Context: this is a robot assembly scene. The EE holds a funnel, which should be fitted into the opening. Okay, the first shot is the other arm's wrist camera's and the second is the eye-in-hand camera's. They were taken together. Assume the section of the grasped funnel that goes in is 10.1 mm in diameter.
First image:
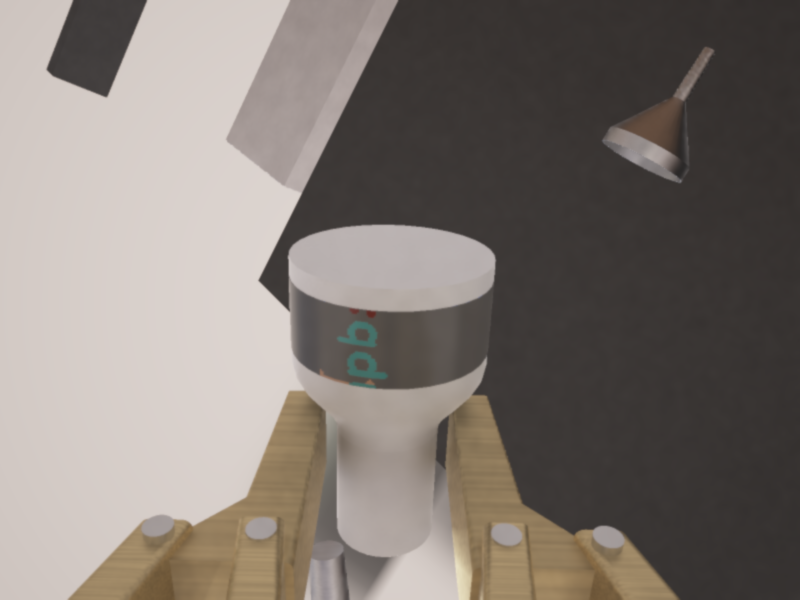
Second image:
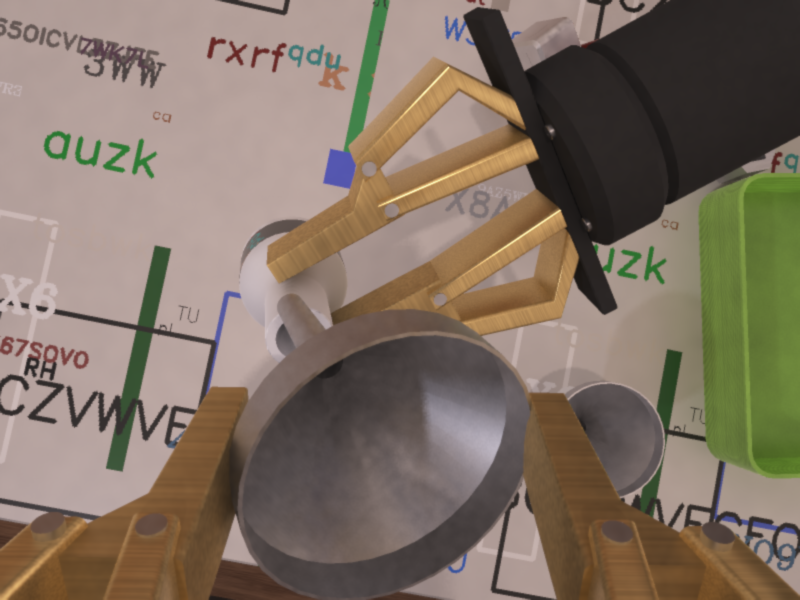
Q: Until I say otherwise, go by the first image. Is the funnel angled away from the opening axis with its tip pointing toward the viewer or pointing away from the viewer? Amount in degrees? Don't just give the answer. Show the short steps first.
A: Tip at (325, 550)
10 mm back along its center line: (329, 590)
If it were straight, that would be at (326, 584)
The difference has a component of 6.3 px toward the viewer
At about 3.35 px/mm, that's 6.3 / 3.35 = 1.9 mm
Its back end leans asin(1.9 / 10) = 11° that way, so its tip points away from the viewer
=> away, 11°

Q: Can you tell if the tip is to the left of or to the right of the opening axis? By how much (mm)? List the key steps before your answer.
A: Tip at (325, 550), opening at (384, 524)
Gap along the axis ≈ 4.4 mm
Pushed straight in, it lands at (325, 534)
Its miss has a component of 58.7 px to the left
Scale that way ≈ 4.44 px/mm
Offset = 58.7 / 4.44 = 13.2 mm
=> left, 13.2 mm

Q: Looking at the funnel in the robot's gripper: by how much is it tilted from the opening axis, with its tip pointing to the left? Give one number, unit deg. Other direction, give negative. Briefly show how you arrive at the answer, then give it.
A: Tip at (325, 550)
10 mm back along its center line: (329, 590)
If it were straight, that would be at (326, 584)
The difference has a component of 3.8 px to the right
At about 4.38 px/mm, that's 3.8 / 4.38 = 0.9 mm
Its back end leans asin(0.9 / 10) = 5° that way, so its tip points to the left
=> 5

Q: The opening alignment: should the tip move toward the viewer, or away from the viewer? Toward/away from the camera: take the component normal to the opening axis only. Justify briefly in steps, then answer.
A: The first image: tip at (325, 550), opening at (384, 524)
The second image: tip at (290, 306), opening at (300, 338)
Let g be the gap along the axis, d the offset away from the first image's camera, and s the offset to the right in the first image
s ≈ -13.2 mm
In the first image it looks 5.9 mm out along the axis: 0.76 g - 0.64 d - 0.03 s = 5.9
In the second image it looks -1.9 mm across the axis (right is positive): -0.93 d + 0.37 s = -1.9
Solving: g = 4.5 mm, d = -3.2 mm
=> away
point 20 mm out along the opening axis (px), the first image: (382, 591)
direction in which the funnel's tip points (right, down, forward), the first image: [-0.07, -0.98, -0.19]
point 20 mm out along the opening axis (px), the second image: (304, 370)
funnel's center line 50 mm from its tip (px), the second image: (343, 389)
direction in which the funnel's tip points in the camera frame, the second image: [-0.39, -0.38, 0.84]
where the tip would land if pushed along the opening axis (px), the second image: (289, 300)

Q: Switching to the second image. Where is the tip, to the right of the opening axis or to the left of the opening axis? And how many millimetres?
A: left, 2.0 mm

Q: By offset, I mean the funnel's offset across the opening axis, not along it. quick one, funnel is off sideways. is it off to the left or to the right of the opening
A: to the left
